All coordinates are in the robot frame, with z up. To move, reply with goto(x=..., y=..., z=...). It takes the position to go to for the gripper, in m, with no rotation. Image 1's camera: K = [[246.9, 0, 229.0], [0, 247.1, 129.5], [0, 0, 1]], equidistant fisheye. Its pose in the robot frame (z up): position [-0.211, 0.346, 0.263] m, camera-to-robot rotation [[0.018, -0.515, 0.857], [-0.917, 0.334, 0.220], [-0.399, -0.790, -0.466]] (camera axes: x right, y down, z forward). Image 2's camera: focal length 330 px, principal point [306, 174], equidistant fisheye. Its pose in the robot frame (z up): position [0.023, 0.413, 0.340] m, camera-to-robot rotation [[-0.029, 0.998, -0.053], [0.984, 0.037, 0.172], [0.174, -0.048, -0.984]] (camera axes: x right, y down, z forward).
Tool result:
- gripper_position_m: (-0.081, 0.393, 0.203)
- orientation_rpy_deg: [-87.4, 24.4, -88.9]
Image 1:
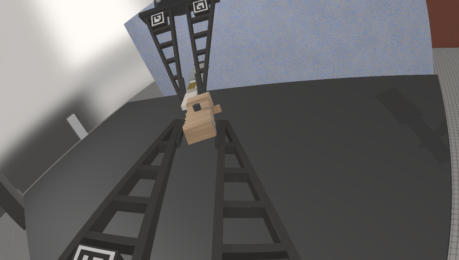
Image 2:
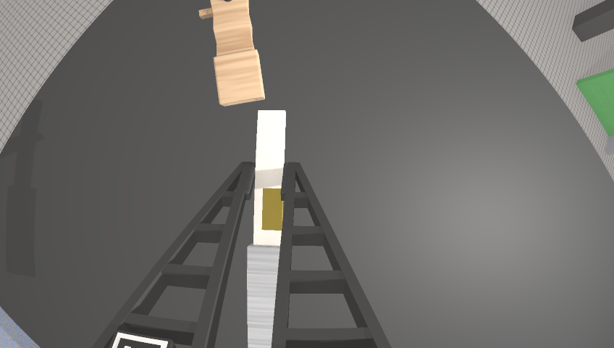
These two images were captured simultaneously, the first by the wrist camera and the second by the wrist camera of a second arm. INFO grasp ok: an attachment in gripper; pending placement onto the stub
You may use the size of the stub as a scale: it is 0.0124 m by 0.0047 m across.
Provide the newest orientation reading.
[-87.4, 24.4, -88.9]
